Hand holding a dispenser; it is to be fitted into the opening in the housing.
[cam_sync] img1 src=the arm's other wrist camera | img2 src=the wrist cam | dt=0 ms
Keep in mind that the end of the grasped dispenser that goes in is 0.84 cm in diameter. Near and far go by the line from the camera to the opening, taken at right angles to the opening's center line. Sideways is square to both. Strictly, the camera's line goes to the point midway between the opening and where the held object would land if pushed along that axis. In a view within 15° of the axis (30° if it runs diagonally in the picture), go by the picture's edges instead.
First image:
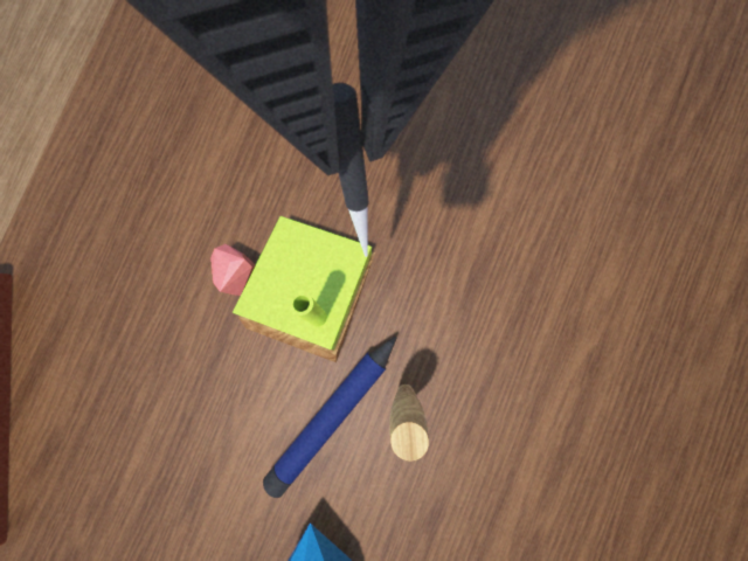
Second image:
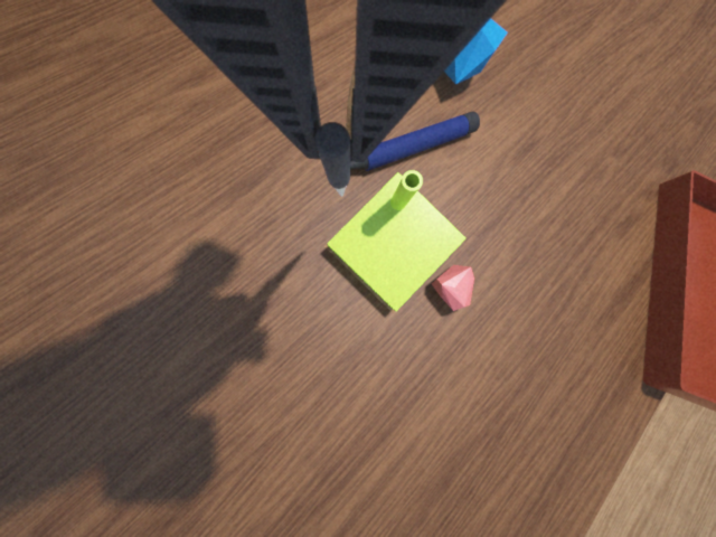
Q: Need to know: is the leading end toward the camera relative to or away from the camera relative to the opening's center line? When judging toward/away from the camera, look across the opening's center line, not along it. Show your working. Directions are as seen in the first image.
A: The first image: leading end at (366, 255), opening at (301, 303)
The second image: leading end at (341, 195), opening at (412, 180)
Let g be the gap along the axis, d the offset away from the first image's camera, and s the offset to the right in the first image
s ≈ 42.8 mm
In the first image it looks -9.0 mm out along the axis: 0.31 g + 0.86 d - 0.4 s = -9.0
In the second image it looks -27.8 mm out along the axis: 0.39 g - 0.76 d - 0.52 s = -27.8
Solving: g = 2.5 mm, d = 8.6 mm
Final answer: Away
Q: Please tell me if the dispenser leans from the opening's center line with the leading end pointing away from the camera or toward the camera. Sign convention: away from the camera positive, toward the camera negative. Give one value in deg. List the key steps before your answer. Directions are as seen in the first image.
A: Leading end at (366, 255)
50 mm back along its center line: (356, 196)
If it were straight, that would be at (362, 209)
The difference has a component of 15.5 px away from the camera
At about 2.31 px/mm, that's 15.5 / 2.31 = 6.7 mm
Its tail end leans asin(6.7 / 50) = 8° that way, so its leading end points toward the camera
Final answer: -8
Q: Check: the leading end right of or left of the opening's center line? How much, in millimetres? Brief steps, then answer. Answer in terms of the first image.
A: Leading end at (366, 255), opening at (301, 303)
Gap along the axis ≈ 2.5 mm
Pushed straight in, it lands at (366, 256)
Its miss has a component of 79.0 px right
Scale that way ≈ 1.85 px/mm
Offset = 79.0 / 1.85 = 42.7 mm
Final answer: 42.7 mm right
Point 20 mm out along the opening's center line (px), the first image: (291, 295)
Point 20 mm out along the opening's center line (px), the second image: (420, 167)
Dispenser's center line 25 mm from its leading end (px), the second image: (340, 186)
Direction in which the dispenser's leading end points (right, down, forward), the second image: [-0.03, -0.09, 1.00]
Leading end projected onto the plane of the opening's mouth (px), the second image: (341, 196)
